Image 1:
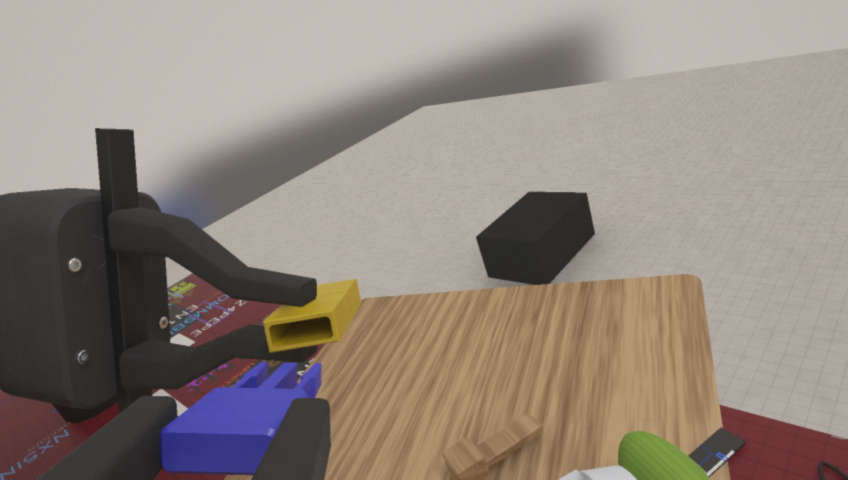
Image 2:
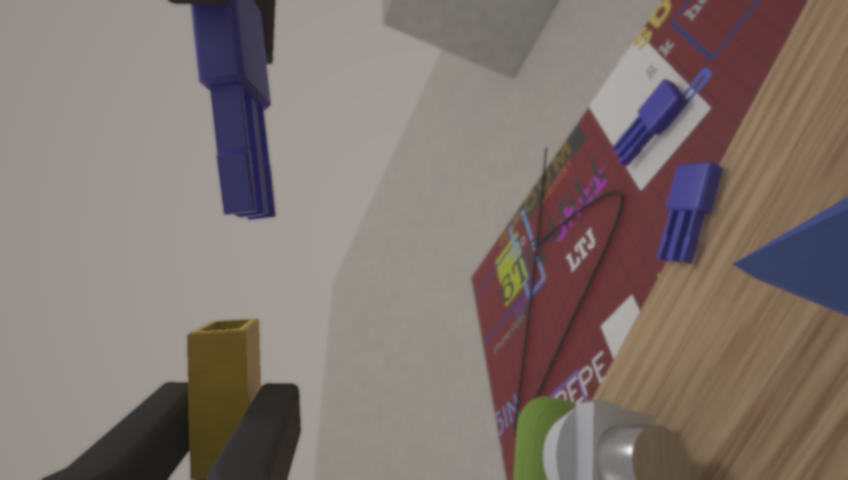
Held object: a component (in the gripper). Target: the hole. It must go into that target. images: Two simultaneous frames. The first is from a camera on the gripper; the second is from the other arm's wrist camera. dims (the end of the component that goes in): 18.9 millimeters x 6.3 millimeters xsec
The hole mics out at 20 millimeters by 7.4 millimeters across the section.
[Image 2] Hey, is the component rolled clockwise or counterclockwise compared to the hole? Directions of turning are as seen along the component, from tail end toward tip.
Clockwise
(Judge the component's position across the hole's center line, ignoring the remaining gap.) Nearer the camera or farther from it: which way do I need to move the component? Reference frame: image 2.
Nearer the camera.
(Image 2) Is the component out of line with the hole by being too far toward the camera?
No
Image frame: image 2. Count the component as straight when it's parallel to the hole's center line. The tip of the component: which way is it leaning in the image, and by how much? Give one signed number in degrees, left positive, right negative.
-4.5°
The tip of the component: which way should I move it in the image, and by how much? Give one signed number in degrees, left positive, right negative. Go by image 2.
4.5°
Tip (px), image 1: [291, 373]
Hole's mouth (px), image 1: [300, 331]
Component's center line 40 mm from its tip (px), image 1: [236, 432]
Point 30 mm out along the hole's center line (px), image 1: [272, 365]
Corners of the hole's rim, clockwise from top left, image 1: [268, 325], [329, 315], [333, 337], [272, 347]
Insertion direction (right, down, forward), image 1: [0.02, -0.13, 0.99]
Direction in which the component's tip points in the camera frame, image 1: [0.03, -0.05, 1.00]
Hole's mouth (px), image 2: [227, 324]
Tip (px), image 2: [251, 215]
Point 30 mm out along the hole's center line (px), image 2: [223, 180]
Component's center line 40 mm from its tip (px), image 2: [231, 33]
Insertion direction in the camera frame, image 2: [0.04, 1.00, -0.04]
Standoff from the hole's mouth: 22.6 mm
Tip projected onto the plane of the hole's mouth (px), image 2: [255, 322]
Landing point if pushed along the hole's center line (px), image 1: [310, 346]
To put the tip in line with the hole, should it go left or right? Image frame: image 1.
Left
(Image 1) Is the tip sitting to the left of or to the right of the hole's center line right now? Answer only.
Right
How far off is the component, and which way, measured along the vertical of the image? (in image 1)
4.9 mm toward the bottom
